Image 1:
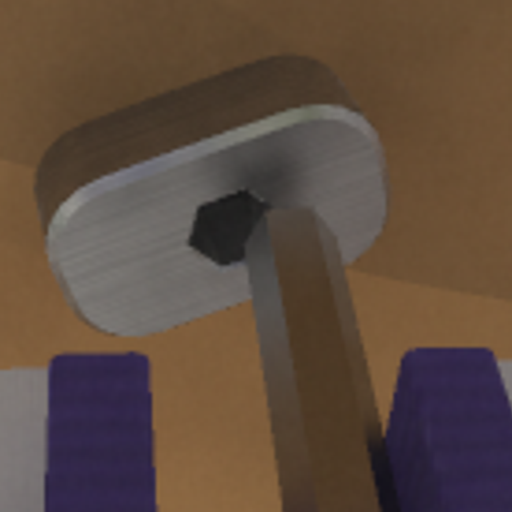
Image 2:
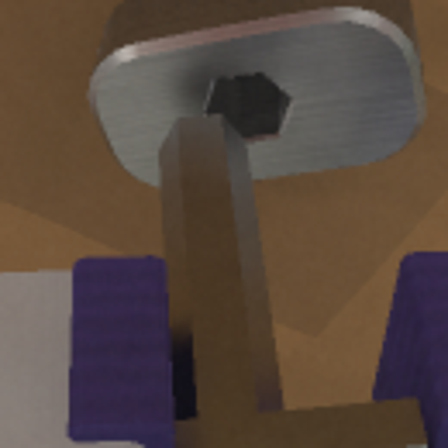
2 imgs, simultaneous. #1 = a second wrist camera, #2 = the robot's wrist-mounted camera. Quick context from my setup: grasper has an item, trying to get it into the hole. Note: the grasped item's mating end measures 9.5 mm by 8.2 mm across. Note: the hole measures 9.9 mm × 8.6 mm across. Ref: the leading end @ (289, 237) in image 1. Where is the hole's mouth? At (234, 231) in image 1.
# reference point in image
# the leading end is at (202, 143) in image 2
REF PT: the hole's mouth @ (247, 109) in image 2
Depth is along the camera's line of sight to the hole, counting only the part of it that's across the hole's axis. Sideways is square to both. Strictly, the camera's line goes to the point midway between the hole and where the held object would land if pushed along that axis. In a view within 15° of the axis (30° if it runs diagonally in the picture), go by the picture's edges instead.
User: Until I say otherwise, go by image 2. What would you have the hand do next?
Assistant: Swing the item's back end 8° to the left and 3° further from the camera, pivoting on its leading end. Roll it 11° anticlockwise, as seen from its back end. Move the item 5 mm to the right and 2 mm nearer to the camera. Then push it straight in.
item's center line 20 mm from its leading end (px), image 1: (316, 374)
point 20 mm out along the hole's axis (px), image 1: (285, 353)
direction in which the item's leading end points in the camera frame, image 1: [-0.02, -0.76, 0.65]
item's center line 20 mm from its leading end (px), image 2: (214, 270)
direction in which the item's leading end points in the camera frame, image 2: [-0.02, -0.76, 0.65]
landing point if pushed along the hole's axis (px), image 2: (205, 118)
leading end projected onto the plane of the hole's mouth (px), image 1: (277, 213)
